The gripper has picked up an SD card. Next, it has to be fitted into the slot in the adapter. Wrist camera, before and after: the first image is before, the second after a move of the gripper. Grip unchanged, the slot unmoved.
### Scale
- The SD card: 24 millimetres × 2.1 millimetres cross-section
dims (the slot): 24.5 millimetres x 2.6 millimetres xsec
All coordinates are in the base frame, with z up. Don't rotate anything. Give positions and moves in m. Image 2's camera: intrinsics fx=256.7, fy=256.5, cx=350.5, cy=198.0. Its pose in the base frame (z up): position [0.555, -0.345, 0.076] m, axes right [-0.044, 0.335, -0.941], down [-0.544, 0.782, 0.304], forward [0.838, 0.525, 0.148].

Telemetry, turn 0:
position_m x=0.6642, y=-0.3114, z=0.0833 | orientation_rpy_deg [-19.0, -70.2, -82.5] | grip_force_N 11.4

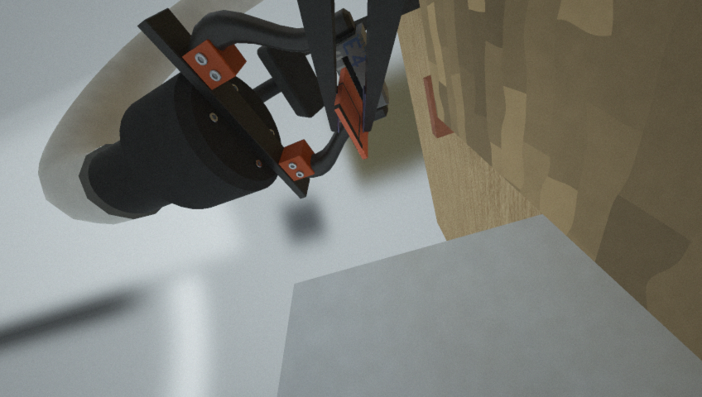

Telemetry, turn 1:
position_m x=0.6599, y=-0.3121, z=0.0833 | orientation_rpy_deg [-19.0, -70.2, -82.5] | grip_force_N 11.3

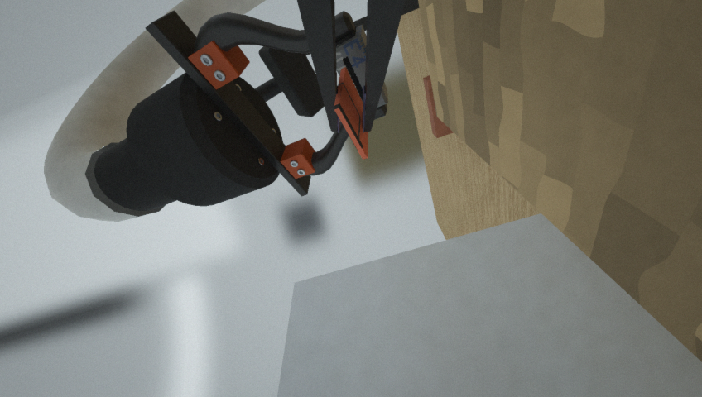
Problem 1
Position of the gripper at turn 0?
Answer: x=0.6642, y=-0.3114, z=0.0833
